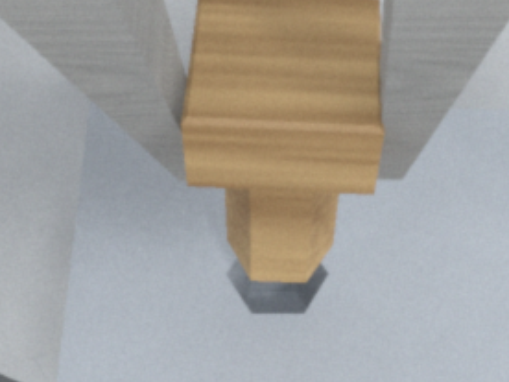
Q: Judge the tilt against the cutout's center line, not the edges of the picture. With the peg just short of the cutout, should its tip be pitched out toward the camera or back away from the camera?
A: Back away from the camera
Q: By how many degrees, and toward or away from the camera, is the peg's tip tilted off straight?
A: 2 degrees, toward the camera.
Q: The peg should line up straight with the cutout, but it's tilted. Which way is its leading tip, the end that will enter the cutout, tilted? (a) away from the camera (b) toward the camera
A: b
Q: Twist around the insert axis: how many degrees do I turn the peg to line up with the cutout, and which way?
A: 3°, counterclockwise
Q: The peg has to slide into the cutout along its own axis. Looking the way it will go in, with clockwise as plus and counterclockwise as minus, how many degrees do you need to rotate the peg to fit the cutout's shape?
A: -3°
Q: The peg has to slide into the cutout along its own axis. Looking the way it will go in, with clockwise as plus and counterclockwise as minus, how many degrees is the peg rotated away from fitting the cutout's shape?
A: +3°
